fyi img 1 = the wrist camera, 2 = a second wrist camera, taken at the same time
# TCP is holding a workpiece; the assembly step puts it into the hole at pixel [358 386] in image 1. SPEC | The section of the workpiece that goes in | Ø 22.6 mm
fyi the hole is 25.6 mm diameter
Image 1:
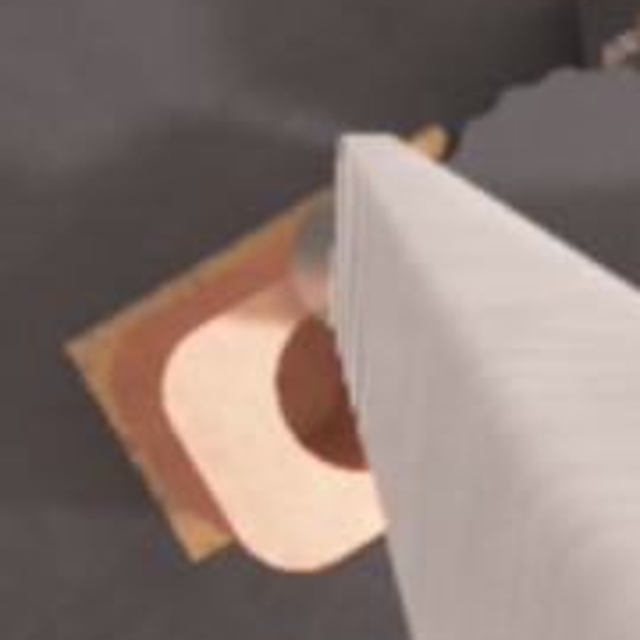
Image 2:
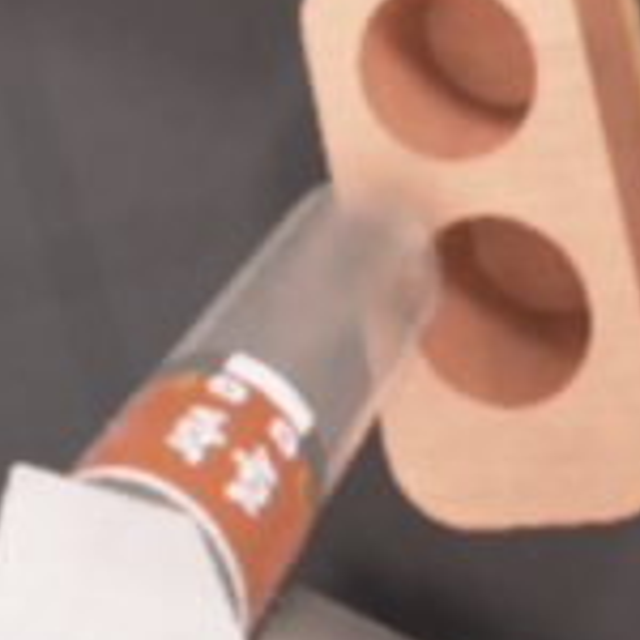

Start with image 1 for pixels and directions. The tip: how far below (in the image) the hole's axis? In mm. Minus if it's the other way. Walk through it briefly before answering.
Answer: Tip at (366, 262), hole at (358, 386)
Gap along the axis ≈ 6.0 mm
Pushed straight in, it lands at (353, 263)
Its miss has a component of 123.5 px up in the image
Scale that way ≈ 6.64 px/mm
Offset = 123.5 / 6.64 = 18.6 mm
So: -18.6
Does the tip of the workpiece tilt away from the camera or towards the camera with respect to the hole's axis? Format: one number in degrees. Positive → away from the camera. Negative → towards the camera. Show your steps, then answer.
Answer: Tip at (366, 262)
50 mm back along its center line: (443, 255)
If it were straight, that would be at (511, 251)
The difference has a component of 65.4 px towards the camera
At about 8.55 px/mm, that's 65.4 / 8.55 = 7.6 mm
Its back end leans asin(7.6 / 50) = 9° that way, so its tip points away from the camera
So: 9
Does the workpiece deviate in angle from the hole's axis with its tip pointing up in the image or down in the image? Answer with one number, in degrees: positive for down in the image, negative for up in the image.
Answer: -1
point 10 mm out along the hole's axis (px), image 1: (380, 390)
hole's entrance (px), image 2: (497, 310)
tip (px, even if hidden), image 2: (361, 261)
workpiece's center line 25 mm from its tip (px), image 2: (306, 340)
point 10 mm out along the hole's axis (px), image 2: (484, 331)
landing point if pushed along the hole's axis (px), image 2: (371, 250)
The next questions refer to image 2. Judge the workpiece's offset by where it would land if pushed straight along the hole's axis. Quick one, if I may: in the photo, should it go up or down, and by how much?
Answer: Down, 6.3 mm
